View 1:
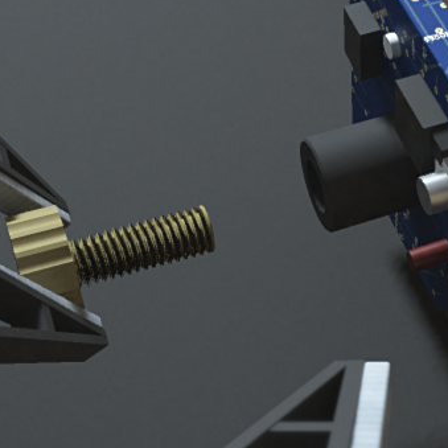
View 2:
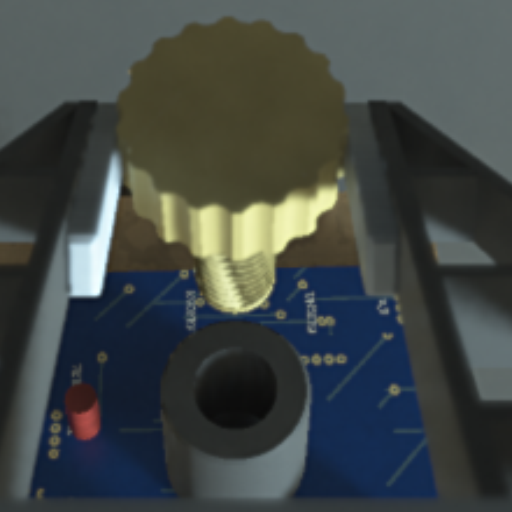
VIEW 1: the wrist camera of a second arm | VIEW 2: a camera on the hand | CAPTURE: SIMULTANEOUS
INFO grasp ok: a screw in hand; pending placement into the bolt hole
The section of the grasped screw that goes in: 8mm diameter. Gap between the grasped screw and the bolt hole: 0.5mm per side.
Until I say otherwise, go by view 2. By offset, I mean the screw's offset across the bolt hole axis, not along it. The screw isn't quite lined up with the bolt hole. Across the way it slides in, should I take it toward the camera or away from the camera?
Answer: toward
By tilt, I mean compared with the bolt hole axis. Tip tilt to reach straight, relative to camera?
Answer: 3° toward the camera.
